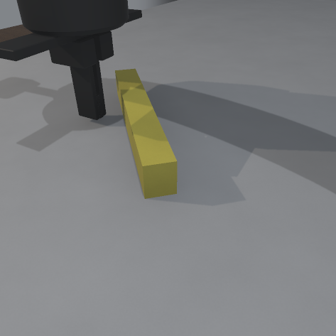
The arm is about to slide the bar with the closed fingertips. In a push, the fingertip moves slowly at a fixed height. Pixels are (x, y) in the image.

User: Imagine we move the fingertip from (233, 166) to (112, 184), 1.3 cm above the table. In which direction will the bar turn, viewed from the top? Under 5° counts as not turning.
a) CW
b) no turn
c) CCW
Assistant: a
